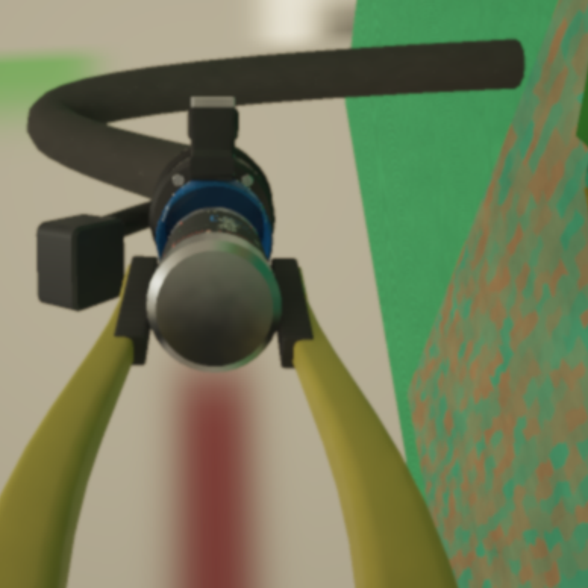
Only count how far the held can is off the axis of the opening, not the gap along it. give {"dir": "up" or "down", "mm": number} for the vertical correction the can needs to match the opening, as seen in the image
{"dir": "down", "mm": 0.9}
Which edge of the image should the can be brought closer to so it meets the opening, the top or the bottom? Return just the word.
bottom
